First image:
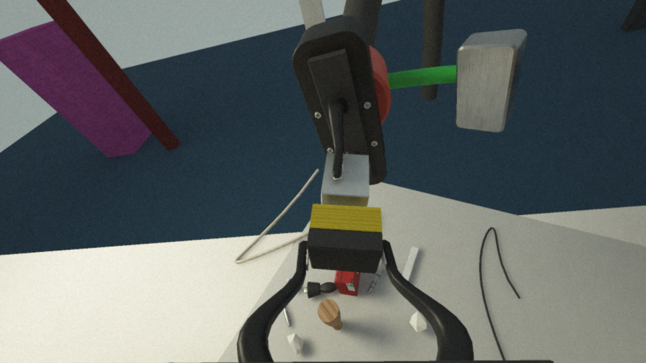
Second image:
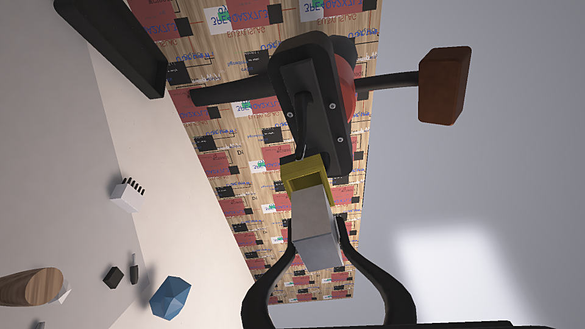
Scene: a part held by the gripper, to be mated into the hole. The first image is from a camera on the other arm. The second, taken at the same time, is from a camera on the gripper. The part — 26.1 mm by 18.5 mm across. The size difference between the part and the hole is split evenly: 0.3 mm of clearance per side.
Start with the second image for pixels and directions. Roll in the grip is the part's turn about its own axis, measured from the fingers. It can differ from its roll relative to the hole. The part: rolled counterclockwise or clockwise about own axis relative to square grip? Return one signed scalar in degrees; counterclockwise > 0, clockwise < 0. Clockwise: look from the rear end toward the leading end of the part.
+16

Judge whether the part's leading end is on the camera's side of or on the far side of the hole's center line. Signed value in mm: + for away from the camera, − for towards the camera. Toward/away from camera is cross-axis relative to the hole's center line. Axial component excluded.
+1.3

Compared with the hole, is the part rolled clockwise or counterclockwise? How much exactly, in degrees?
1° counterclockwise

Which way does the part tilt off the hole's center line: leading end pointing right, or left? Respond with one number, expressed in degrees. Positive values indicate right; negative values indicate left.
+4

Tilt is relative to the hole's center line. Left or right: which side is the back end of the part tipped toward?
Left
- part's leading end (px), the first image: [344, 205]
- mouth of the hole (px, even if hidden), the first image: [345, 218]
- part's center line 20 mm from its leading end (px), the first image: [345, 180]
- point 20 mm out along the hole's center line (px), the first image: [347, 189]
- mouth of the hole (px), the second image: [309, 193]
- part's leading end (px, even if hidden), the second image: [312, 203]
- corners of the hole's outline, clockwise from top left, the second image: [288, 181], [319, 172], [328, 203], [300, 211]
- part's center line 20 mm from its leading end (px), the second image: [316, 230]
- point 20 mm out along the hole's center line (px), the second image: [314, 217]
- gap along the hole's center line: 8.2 mm
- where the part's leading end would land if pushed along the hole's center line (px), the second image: [310, 194]
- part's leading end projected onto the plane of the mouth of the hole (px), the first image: [343, 218]

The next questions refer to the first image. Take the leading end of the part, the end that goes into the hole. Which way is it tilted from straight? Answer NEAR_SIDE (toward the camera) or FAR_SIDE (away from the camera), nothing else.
NEAR_SIDE

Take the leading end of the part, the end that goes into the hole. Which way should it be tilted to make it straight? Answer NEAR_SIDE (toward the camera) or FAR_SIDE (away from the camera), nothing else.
FAR_SIDE

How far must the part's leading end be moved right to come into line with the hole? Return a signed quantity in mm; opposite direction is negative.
+1.3

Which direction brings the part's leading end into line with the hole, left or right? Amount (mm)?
1.3 mm right
